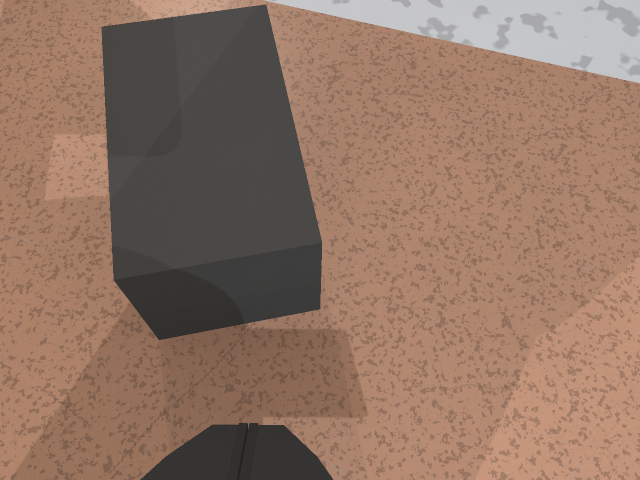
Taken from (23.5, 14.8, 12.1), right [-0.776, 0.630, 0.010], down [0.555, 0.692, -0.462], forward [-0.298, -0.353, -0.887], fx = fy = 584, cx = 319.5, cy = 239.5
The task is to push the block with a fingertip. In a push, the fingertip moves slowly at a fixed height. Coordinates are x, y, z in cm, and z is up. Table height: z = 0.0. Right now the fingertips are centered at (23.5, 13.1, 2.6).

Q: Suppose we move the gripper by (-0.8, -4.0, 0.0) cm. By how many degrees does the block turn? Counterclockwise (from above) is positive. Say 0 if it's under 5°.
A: -13

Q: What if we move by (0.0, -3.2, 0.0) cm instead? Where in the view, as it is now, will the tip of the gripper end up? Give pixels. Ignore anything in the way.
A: (142, 299)

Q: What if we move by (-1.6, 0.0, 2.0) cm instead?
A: (335, 343)

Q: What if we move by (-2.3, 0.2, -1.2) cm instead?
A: (362, 381)

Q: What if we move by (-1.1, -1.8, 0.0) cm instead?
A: (237, 319)
